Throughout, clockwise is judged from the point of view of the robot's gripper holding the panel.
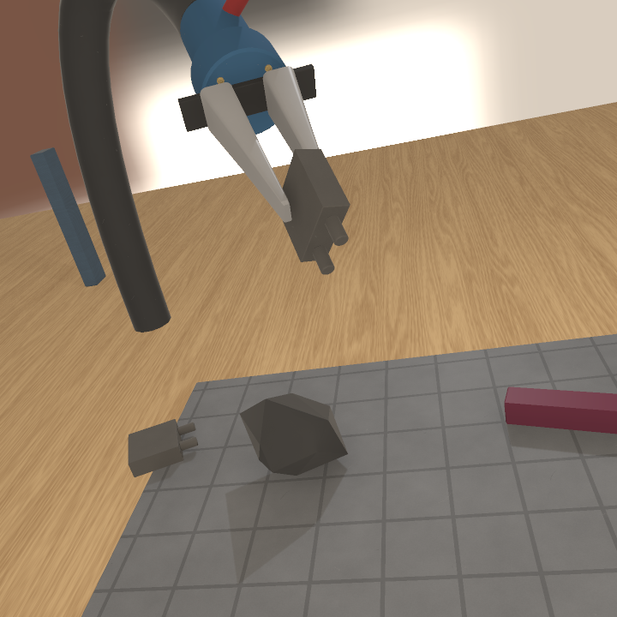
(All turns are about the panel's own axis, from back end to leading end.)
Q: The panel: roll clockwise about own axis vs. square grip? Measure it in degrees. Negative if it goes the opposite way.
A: -18.6
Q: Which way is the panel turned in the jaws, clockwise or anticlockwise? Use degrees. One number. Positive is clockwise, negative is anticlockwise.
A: -18.6
